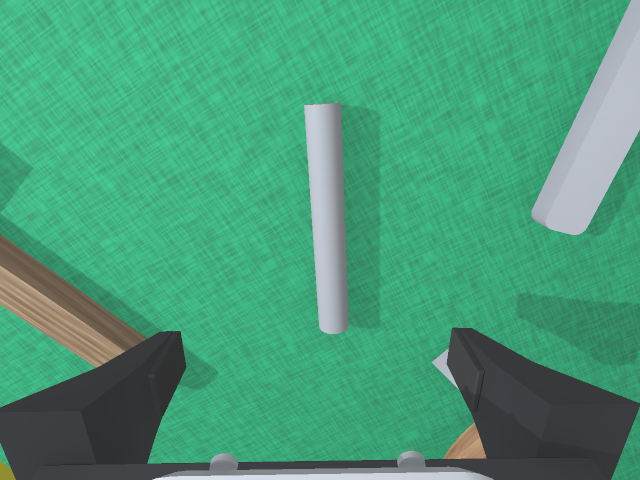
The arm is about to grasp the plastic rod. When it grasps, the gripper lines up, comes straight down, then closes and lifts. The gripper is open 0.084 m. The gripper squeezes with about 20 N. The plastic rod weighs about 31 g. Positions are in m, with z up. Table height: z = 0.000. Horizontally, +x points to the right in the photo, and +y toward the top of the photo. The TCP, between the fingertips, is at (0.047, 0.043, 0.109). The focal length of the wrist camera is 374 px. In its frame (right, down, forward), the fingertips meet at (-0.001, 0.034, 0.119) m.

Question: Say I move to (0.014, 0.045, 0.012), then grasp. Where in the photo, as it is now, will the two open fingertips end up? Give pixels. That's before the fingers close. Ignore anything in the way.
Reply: (181, 236) and (332, 234)

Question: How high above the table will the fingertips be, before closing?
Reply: 0.012 m

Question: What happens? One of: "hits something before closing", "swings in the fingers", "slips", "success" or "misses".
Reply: hits something before closing
